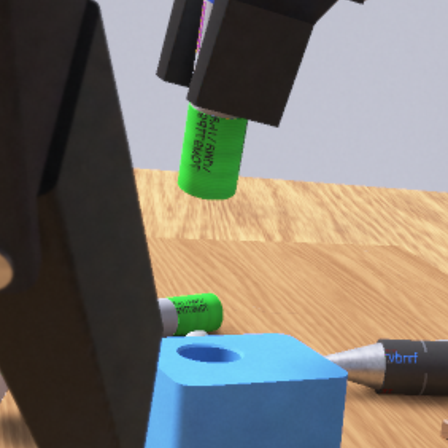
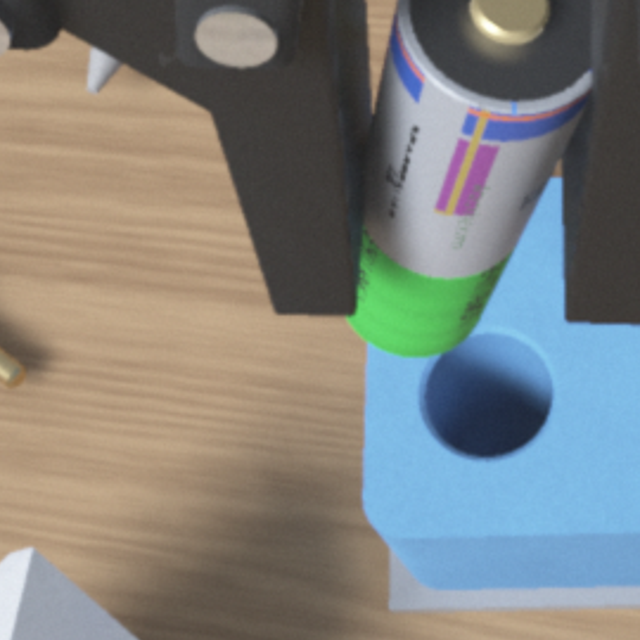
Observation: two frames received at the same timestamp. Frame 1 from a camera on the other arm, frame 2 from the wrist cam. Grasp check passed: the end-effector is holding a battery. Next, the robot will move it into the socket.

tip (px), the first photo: (206, 188)
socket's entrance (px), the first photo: (210, 352)
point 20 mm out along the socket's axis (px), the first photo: (215, 275)
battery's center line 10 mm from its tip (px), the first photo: (212, 150)
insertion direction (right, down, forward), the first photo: [-0.10, 0.95, 0.31]
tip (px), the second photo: (412, 287)
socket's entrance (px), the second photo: (487, 392)
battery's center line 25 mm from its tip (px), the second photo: (450, 176)
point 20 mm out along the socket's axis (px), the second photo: (467, 335)
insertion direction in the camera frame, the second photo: [0.14, 0.43, 0.89]
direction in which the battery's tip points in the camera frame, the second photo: [-0.14, 0.41, 0.90]
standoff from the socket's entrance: 41.0 mm
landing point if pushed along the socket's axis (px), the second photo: (466, 414)
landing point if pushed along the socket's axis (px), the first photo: (196, 350)

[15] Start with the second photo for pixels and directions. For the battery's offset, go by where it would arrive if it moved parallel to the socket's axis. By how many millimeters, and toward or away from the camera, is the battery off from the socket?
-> 1.6 mm toward the camera.

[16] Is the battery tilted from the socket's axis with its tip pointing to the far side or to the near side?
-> far side

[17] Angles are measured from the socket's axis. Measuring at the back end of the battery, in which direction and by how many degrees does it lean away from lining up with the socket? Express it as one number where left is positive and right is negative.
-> -14.8°

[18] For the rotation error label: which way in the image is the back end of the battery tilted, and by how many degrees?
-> Right, 14.8°
